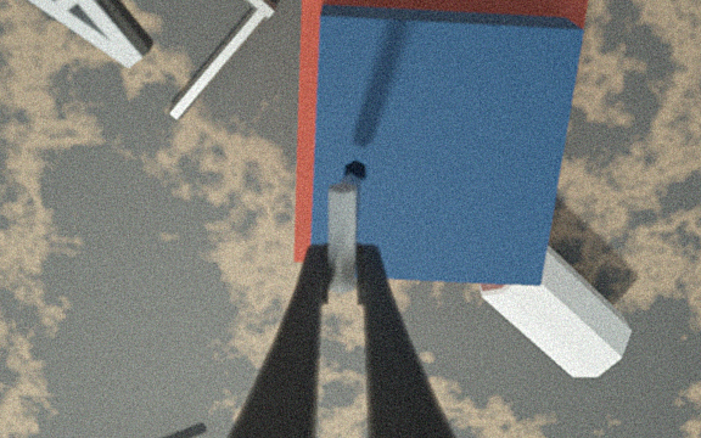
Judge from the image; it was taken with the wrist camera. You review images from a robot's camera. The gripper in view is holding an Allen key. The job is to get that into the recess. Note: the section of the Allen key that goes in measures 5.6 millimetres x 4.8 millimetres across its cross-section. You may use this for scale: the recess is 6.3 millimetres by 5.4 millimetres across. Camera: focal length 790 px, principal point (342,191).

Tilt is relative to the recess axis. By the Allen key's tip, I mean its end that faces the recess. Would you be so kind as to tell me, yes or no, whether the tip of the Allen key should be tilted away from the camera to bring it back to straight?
No

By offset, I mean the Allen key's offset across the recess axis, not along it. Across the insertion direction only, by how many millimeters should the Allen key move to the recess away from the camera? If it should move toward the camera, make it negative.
+0.7 mm

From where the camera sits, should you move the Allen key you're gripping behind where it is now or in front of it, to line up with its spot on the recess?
Behind

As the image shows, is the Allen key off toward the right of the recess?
No

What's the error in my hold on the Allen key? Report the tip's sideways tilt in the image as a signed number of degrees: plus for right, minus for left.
2°
